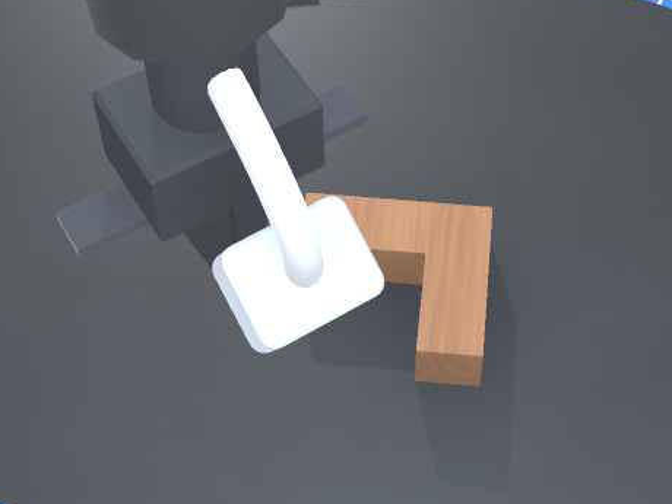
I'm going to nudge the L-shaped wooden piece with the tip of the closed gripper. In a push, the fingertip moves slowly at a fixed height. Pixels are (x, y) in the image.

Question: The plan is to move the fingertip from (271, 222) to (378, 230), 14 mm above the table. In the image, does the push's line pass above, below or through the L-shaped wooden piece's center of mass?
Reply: Above it

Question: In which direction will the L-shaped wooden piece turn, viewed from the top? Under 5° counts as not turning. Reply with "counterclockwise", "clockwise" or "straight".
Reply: clockwise
